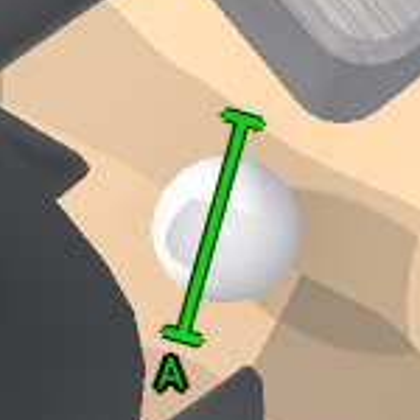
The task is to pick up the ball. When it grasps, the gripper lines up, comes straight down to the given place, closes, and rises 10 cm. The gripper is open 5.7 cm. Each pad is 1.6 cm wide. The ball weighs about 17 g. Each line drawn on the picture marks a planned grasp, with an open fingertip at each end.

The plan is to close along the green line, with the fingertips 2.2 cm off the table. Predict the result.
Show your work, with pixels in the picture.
Open fingertips: [182, 336] and [243, 119]
Way in: clear.
The fingers overlap it by 1.5 cm from their tips.
Width at the pads: 3.6 cm
Once gripped, the pads press on it about 10° from head-on.
Weight: about 17 g
Center of mass: [227, 228], 0.3 cm horizontally from the middle of where it's gripped
The pads can hold that.
Answer: It's held firmly, and lifts cleanly.
